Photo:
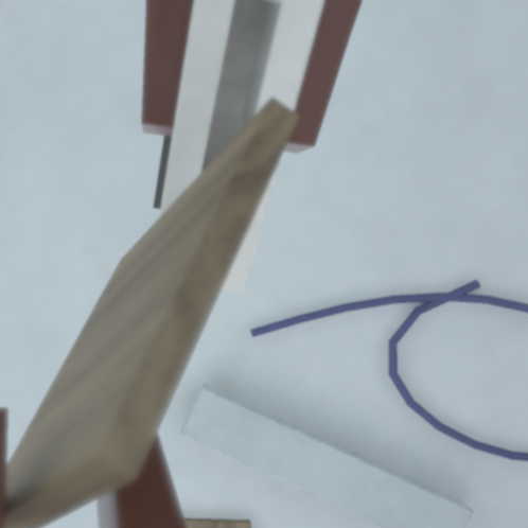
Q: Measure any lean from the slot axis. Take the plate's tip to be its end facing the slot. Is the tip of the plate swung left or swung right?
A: It's swung right.

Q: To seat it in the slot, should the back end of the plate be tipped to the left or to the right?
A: right

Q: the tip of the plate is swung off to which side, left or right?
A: right

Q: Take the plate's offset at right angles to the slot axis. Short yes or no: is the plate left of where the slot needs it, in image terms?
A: Yes

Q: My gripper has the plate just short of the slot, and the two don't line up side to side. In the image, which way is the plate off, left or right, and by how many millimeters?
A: Left, 3.6 mm

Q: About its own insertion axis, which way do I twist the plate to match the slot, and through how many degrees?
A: Counterclockwise, through 24 degrees.

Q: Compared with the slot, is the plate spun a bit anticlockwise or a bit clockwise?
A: clockwise

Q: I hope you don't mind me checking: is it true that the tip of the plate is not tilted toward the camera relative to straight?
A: No

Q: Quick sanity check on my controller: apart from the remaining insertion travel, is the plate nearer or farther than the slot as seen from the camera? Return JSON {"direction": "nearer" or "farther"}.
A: {"direction": "farther"}

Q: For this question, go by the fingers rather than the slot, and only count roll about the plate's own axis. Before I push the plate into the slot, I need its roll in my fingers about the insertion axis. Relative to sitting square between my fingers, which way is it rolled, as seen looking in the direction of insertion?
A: Clockwise

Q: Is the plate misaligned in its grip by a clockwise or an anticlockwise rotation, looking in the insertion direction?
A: Clockwise
